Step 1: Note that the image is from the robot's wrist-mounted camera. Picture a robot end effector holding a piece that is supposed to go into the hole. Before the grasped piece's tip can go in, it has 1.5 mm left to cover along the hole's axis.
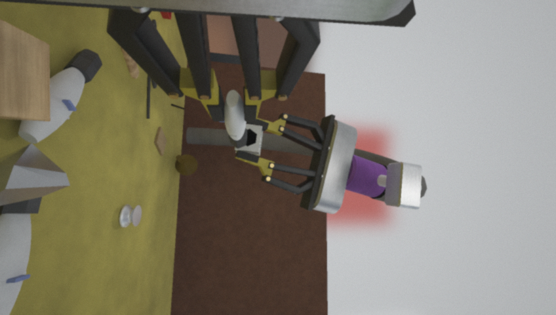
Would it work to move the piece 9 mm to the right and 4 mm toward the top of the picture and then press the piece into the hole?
Not yet. Tilt the piece's rear end 2° to the left and 8° toward the bottom of the picture, pivoting on its leading end. Then make that move, and slide it straight in.
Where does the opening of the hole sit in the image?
[248, 137]
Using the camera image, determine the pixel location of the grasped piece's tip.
[239, 141]
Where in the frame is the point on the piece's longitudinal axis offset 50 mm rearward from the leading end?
[236, 124]
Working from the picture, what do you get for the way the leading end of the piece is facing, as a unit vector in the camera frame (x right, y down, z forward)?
[-0.13, 0.20, 0.97]
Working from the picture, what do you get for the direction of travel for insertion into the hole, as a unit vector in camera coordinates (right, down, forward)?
[-0.09, 0.06, 0.99]
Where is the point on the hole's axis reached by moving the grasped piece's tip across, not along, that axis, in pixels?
[248, 137]
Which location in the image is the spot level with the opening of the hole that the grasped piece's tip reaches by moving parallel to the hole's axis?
[239, 141]
